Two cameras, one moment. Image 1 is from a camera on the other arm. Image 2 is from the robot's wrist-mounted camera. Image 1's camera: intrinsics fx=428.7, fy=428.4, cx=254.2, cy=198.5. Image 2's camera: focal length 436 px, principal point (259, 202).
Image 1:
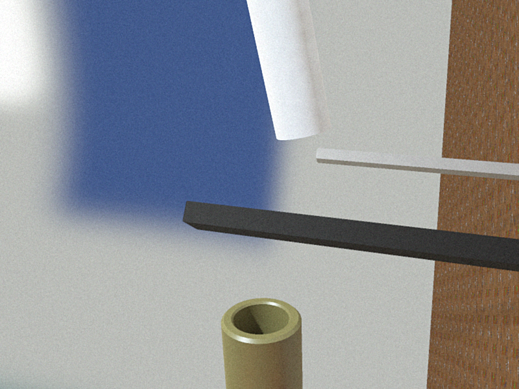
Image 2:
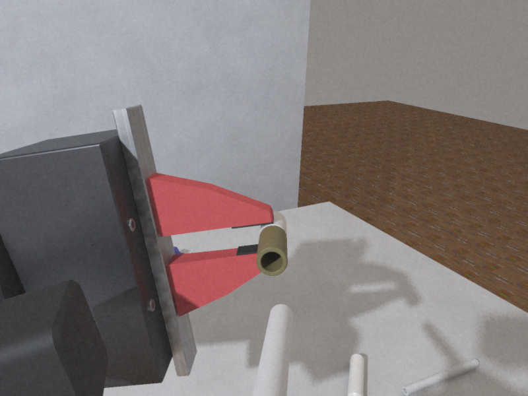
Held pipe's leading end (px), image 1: (303, 132)
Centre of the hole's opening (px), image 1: (261, 316)
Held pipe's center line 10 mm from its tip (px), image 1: (287, 49)
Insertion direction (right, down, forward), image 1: [0.05, 0.96, 0.28]
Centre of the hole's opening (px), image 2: (271, 262)
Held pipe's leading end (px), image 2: (281, 315)
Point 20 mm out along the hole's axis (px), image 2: (270, 290)
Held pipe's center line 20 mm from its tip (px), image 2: (277, 345)
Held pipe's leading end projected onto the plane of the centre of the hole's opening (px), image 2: (281, 277)
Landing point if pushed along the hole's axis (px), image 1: (305, 307)

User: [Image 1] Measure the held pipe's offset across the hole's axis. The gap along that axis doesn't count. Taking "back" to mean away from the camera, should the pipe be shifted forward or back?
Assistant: forward

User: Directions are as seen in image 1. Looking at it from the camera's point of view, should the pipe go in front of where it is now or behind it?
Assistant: front

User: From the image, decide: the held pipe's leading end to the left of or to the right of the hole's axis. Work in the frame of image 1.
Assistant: Right

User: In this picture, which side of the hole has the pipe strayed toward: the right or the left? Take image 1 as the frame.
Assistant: It has strayed toward the right.

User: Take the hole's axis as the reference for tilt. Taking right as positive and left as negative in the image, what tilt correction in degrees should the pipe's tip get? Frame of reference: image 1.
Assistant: -10.3°

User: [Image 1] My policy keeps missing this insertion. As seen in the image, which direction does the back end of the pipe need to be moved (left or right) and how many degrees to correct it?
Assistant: Right, 10.3 degrees

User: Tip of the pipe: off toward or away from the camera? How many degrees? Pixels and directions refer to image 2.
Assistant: Away, 9.9°

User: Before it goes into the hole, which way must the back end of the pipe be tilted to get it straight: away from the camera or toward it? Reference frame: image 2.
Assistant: The back end must be tilted 9.9° away from the camera.
